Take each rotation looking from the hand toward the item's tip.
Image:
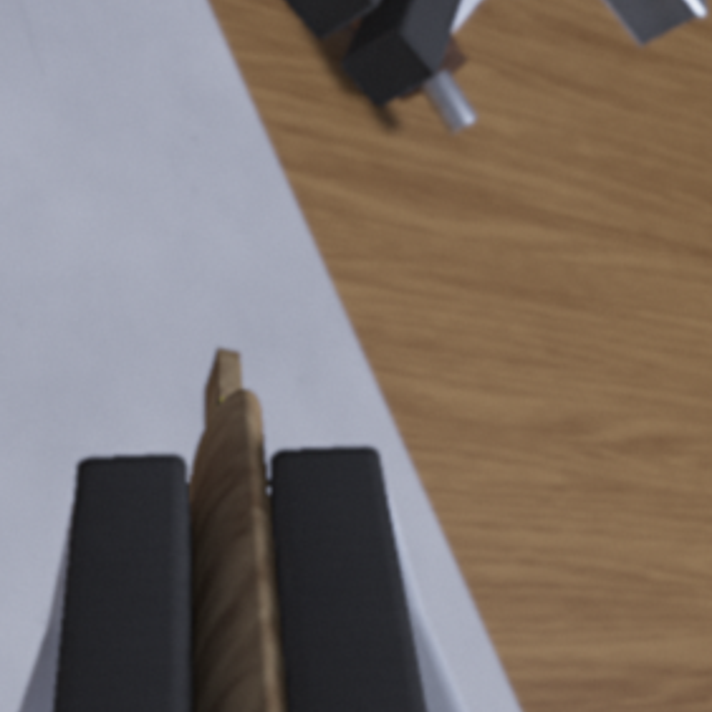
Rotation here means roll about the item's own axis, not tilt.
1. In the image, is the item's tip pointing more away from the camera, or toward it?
away

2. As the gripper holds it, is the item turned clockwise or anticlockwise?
clockwise

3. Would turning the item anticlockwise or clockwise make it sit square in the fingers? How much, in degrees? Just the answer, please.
17° anticlockwise
